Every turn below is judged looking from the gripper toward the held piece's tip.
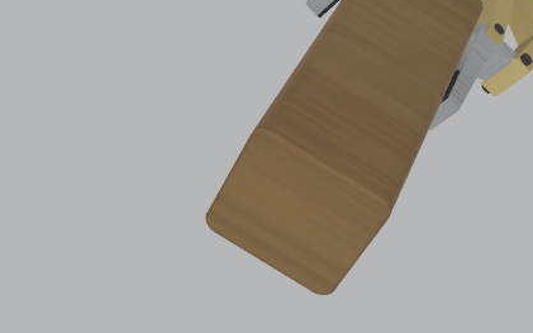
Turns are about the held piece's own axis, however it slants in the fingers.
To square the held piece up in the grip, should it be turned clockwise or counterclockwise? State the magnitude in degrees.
16 deg counterclockwise
